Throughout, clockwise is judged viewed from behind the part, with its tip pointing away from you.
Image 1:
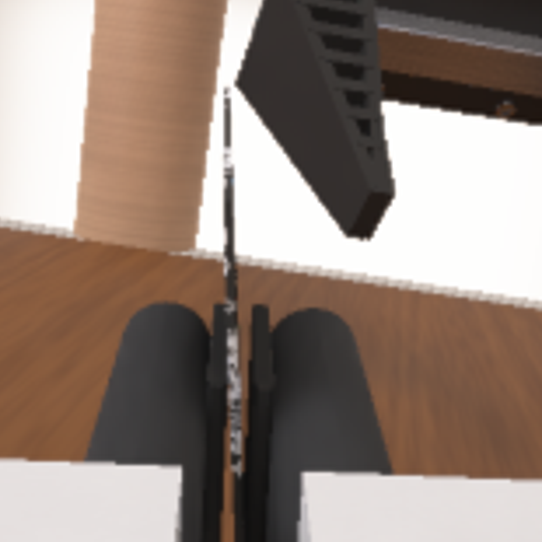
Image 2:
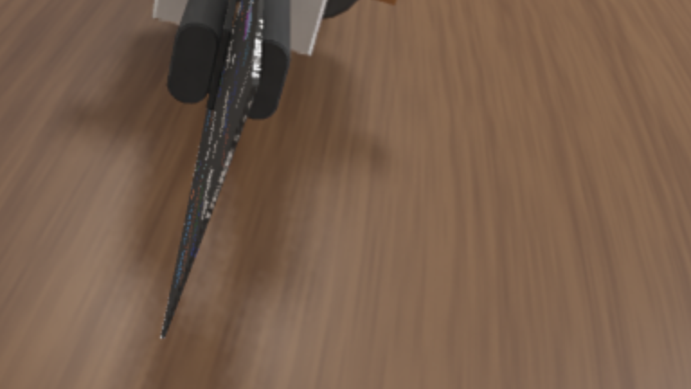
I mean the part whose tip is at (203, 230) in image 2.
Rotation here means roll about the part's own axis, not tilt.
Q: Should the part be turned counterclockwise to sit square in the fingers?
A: no
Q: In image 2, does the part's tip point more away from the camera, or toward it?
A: toward
